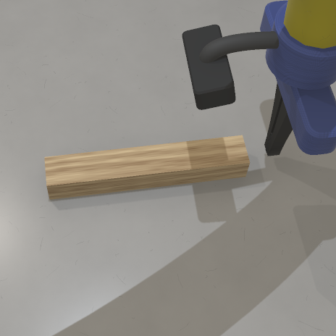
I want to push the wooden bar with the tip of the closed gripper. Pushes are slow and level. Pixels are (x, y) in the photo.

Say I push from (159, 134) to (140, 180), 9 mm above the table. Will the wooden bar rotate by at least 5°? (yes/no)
no

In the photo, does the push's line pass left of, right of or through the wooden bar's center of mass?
Through it

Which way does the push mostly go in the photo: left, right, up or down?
down
